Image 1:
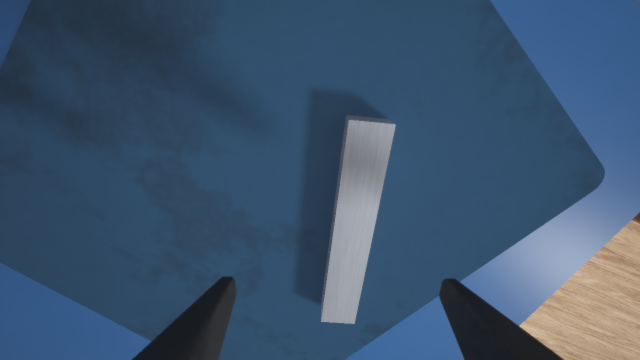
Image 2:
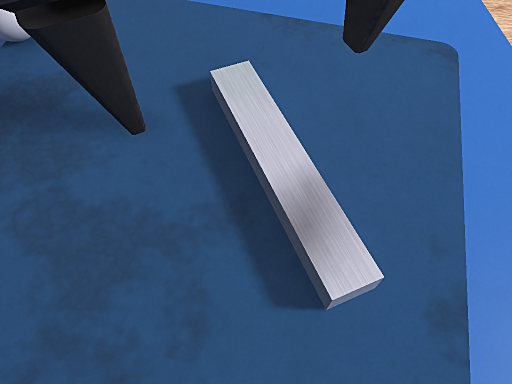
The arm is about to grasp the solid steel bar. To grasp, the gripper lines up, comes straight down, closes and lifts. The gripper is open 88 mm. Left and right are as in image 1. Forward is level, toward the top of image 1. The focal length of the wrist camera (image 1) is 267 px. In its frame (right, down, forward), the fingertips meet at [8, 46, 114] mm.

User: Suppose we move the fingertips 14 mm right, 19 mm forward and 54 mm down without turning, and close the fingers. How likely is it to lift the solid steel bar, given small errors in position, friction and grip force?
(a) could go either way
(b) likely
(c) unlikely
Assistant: b

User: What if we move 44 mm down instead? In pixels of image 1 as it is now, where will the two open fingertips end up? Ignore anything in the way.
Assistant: [257, 228] and [408, 230]

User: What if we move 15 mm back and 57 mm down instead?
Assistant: [263, 237] and [399, 238]

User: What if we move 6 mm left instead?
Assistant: [221, 285] and [426, 287]

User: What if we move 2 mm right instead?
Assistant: [240, 285] and [445, 287]

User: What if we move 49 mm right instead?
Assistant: [351, 285] and [555, 287]

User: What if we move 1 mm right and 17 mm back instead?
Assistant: [243, 314] and [436, 316]

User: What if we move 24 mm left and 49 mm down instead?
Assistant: [218, 223] and [365, 225]
